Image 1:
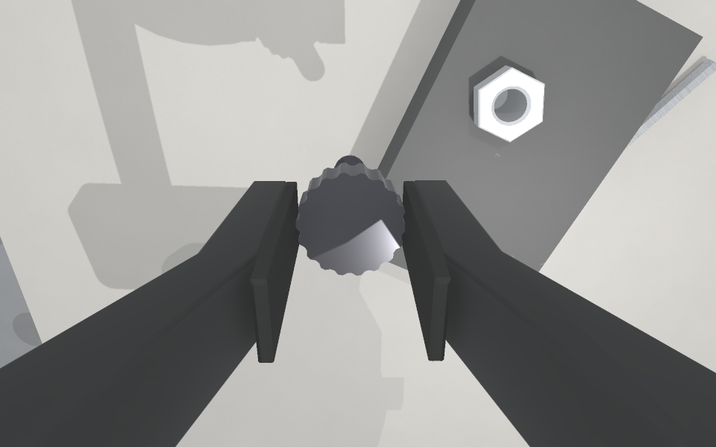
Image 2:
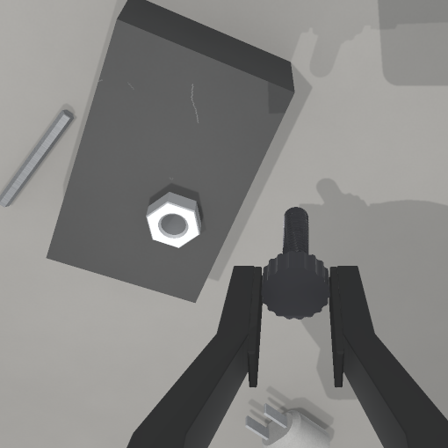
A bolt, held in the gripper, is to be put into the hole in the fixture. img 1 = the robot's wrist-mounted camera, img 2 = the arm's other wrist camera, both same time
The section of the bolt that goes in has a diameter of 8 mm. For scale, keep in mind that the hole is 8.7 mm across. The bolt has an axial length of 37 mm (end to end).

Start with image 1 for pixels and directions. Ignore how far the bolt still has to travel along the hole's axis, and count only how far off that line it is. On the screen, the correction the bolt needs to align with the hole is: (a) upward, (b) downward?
(a) upward
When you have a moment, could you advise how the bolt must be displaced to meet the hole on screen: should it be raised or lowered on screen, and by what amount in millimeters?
Raised, 13.2 mm
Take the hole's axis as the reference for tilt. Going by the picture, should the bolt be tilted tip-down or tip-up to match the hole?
tip-up
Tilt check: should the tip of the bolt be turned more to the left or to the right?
right
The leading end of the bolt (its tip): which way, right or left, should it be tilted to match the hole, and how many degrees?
Right, 3°
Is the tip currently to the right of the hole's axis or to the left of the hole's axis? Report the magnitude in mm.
42.0 mm left
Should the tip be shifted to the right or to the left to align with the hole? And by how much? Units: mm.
42.0 mm right
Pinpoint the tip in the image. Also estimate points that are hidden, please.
(349, 170)
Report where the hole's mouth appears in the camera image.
(511, 106)
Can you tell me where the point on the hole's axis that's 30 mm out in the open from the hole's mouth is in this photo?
(549, 129)
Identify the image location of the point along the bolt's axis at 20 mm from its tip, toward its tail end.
(350, 195)
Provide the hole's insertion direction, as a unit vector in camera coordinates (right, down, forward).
[0.04, -0.39, 0.92]
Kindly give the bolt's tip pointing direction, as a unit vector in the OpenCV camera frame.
[-0.02, -0.36, 0.93]
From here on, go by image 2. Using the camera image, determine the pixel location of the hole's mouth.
(173, 226)
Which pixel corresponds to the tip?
(296, 216)
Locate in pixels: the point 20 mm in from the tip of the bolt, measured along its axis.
(295, 255)
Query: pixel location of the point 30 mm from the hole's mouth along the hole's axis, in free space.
(163, 279)
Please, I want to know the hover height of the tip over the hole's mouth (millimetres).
16.7
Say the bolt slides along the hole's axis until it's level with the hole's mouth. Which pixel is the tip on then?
(293, 190)
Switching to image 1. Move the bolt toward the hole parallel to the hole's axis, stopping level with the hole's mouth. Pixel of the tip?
(352, 153)
